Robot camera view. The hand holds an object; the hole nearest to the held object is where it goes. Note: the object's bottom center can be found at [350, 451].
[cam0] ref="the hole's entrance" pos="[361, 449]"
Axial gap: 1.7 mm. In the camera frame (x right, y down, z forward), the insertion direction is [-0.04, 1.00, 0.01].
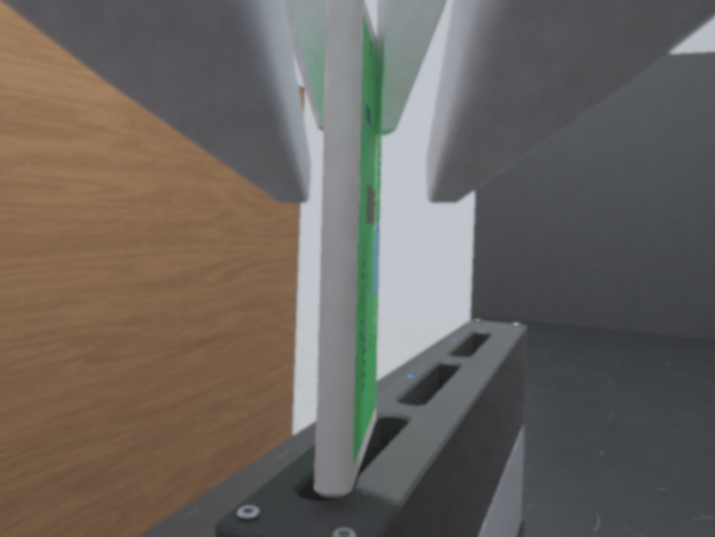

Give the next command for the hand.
Tilt the object's back end 3° toward the viewer, pivoting on its bottom. Twist it 14° clockwise, as seen from its back end. Move the object 2.9 mm to the right and 6.5 mm away from the viewer. Then push it straight in.
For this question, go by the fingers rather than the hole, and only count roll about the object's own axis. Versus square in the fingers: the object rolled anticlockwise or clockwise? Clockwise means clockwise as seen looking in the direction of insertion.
clockwise
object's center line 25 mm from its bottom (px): [352, 352]
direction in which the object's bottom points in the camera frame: [-0.02, 1.00, -0.04]
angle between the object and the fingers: 3°
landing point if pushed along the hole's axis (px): [349, 458]
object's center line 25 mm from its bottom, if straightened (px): [353, 354]
